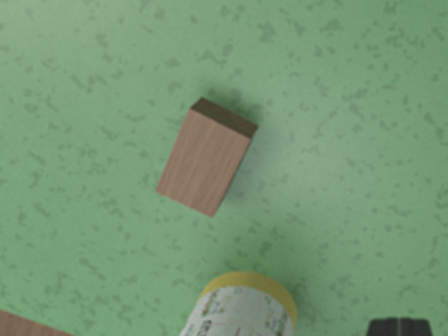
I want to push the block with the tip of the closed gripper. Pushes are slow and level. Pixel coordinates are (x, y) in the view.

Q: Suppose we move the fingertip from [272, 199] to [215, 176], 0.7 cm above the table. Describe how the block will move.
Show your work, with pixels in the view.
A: In the view, it goes mostly left.
The center of mass is at [207, 158].
The push's line passes below the center of mass.
Pushing left, below the center of mass, turns it clockwise.
Answer: It slides, and turns clockwise by about 25° (seen from above).
